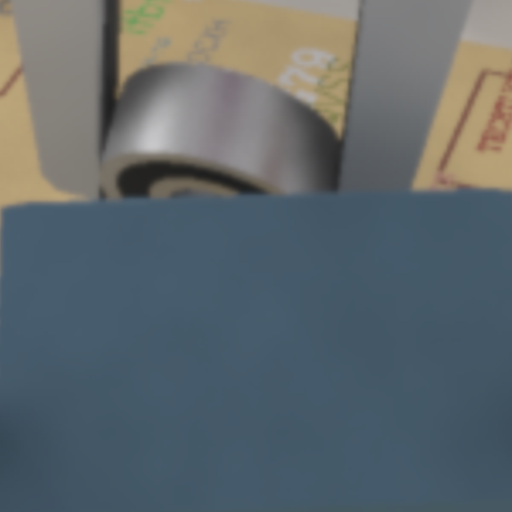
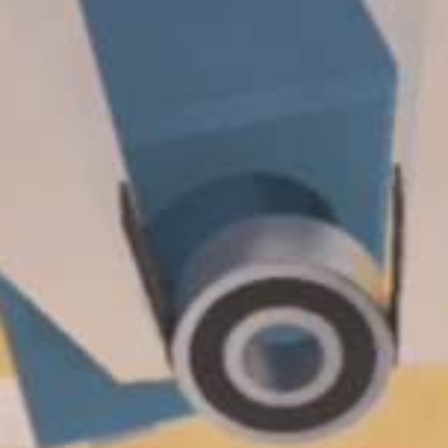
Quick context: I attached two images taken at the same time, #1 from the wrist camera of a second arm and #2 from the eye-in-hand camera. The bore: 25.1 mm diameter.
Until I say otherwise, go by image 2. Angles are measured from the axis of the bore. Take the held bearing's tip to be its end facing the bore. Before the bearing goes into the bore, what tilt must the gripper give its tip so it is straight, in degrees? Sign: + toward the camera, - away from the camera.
+18°
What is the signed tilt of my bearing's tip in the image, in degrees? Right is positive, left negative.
12°
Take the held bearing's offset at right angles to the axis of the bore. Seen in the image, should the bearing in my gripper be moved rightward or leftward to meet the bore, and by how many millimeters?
Leftward, 2.7 mm
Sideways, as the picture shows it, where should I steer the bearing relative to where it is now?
Further left
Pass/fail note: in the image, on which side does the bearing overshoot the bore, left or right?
Right
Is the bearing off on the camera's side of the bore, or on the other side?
the camera's side
